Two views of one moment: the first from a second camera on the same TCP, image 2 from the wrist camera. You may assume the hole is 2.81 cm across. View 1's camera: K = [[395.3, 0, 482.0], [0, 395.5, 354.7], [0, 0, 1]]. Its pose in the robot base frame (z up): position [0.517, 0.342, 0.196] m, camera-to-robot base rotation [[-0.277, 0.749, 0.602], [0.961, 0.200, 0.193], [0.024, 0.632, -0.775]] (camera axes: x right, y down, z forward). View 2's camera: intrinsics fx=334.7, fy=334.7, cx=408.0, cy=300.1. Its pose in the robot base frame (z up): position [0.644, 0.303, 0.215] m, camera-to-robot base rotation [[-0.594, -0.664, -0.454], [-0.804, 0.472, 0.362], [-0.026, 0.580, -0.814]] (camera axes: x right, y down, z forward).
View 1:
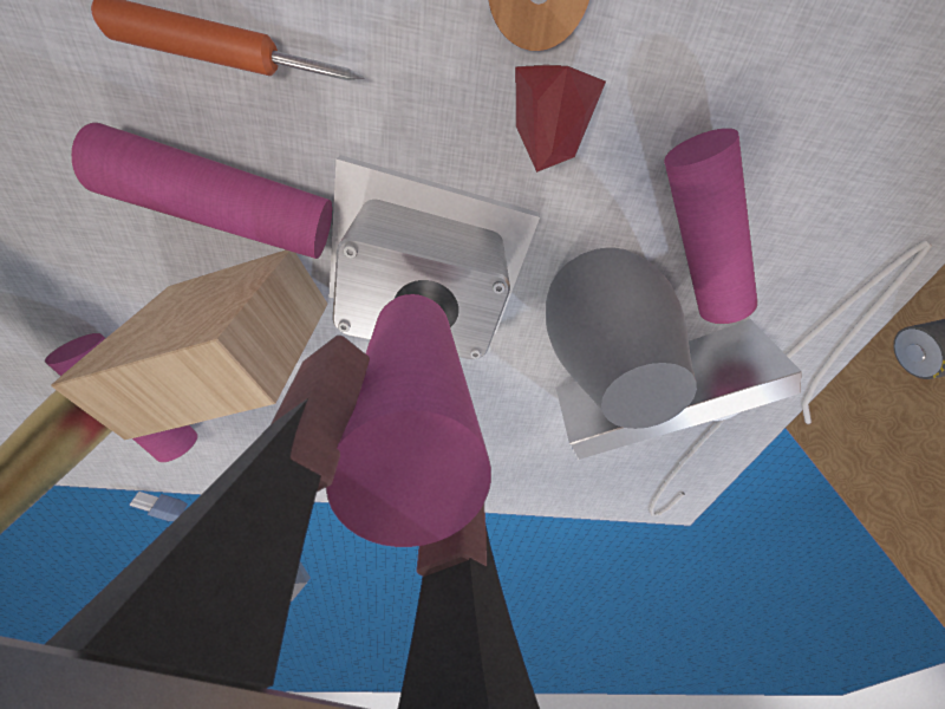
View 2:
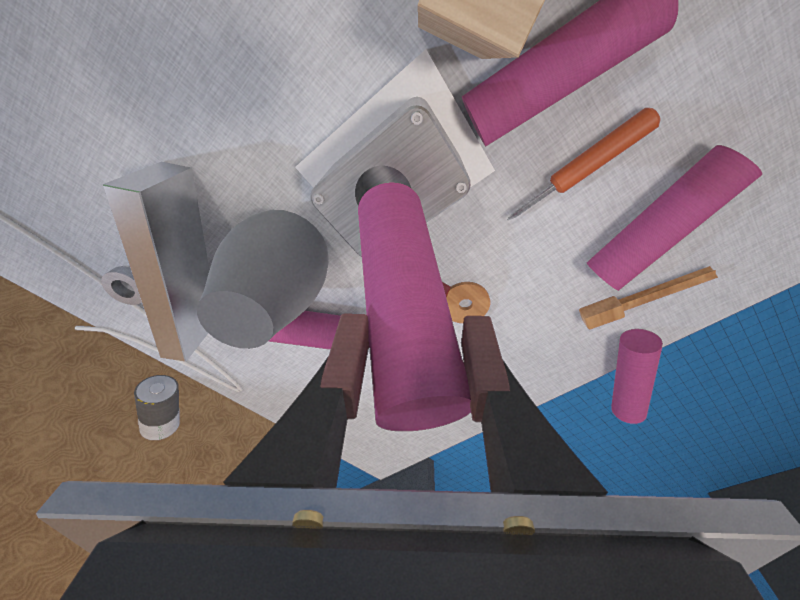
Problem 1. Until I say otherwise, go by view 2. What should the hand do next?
Swing the grasped workpiece's tail end 13.8 degrees left and 14.8 degrees towards the camera, pivoting on its tip. Shift the grasped workpiece 4.4 mm left and 1.3 mm away from the camera. Then slide it straight in.
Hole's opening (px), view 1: (426, 309)
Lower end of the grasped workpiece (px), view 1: (412, 330)
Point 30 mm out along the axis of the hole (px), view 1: (418, 353)
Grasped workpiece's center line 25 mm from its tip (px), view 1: (412, 353)
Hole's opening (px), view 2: (383, 195)
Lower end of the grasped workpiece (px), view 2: (390, 210)
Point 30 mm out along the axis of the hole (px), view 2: (377, 219)
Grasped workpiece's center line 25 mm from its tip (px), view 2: (397, 250)
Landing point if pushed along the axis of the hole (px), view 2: (393, 195)
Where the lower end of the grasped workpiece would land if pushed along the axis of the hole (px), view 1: (418, 302)
